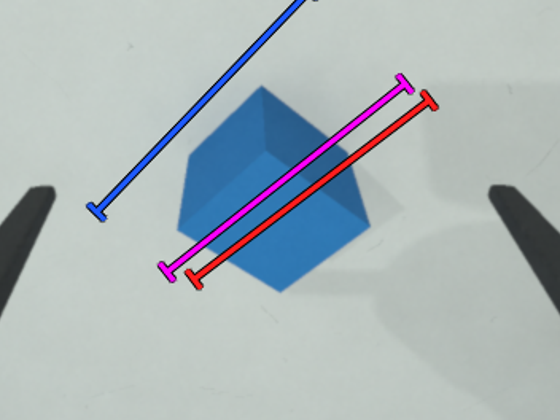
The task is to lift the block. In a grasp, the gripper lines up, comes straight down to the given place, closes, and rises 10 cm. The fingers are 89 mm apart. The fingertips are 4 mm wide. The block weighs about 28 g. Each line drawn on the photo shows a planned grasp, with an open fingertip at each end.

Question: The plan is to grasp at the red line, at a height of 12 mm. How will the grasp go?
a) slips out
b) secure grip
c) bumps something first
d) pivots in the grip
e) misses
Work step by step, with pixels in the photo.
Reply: Open fingertips: (193, 279) and (429, 100)
Way in: clear.
The fingers overlap it by 17 mm from their tips.
Width at the pads: 31 mm
Once gripped, the pads press on it head-on.
Weight: about 28 g
Center of mass: (270, 187), 11 mm horizontally from the middle of where it's gripped
The pads can hold that.
Answer: b
